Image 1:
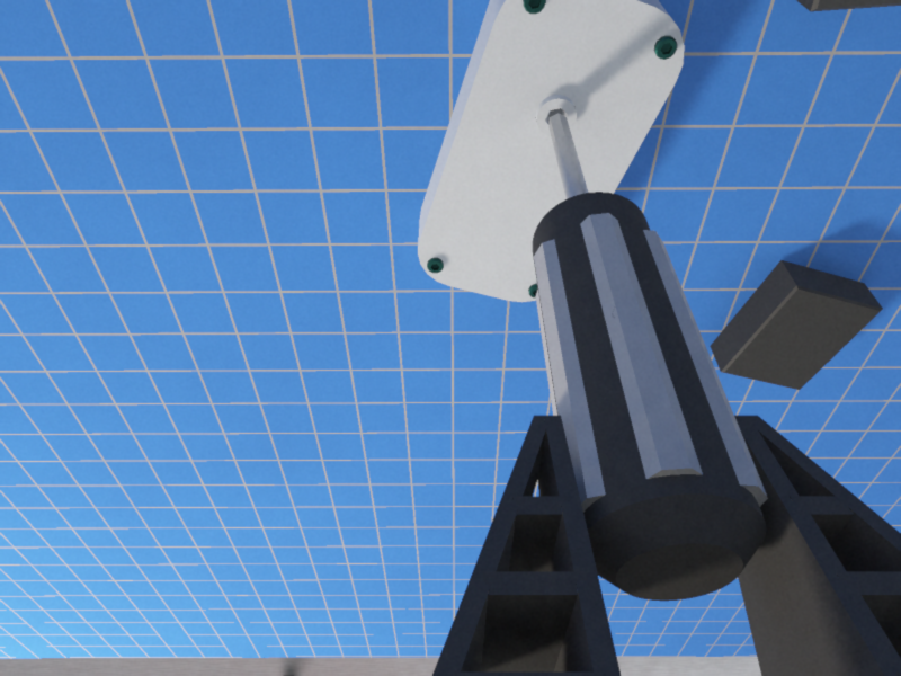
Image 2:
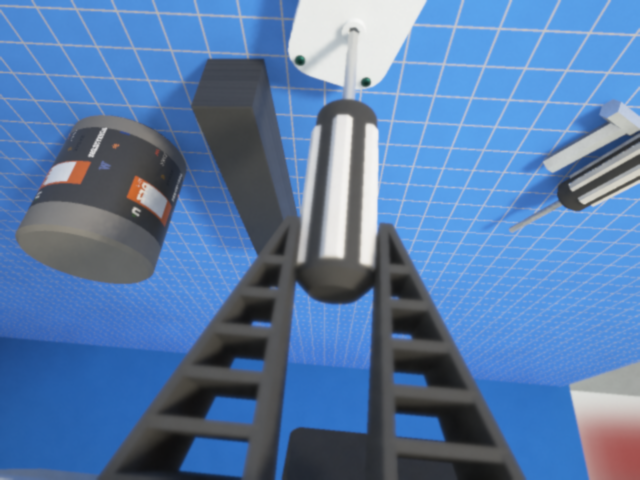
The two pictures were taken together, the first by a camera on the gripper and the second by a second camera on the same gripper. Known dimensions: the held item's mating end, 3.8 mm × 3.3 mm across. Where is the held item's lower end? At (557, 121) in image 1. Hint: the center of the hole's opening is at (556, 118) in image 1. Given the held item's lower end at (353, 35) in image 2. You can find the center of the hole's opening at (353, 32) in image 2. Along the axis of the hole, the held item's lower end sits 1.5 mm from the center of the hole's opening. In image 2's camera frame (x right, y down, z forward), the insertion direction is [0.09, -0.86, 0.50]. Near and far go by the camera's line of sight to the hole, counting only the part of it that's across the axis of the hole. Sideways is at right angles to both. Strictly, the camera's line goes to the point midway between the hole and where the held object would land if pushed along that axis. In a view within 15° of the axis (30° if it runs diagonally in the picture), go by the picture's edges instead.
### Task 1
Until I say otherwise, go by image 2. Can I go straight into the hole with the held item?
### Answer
Not yet. Twist the held item 17.5° clockwise, as seen from its rear end. Then push it straight in.
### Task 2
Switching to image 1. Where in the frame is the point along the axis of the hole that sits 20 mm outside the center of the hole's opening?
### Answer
(570, 168)
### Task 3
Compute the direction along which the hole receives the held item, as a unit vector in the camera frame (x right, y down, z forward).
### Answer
[0.00, -0.69, 0.72]
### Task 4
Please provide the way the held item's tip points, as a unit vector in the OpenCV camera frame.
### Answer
[0.00, -0.69, 0.72]
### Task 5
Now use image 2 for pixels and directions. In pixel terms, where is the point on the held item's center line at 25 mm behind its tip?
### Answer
(349, 85)
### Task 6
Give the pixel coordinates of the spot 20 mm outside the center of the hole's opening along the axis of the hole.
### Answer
(350, 71)
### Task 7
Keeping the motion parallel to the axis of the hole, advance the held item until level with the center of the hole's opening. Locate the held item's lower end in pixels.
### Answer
(353, 32)
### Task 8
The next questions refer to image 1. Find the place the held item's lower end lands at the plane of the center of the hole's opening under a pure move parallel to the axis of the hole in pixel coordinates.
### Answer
(556, 118)
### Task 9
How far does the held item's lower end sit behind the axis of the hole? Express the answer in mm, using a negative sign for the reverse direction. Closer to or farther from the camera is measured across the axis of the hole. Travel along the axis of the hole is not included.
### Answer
0
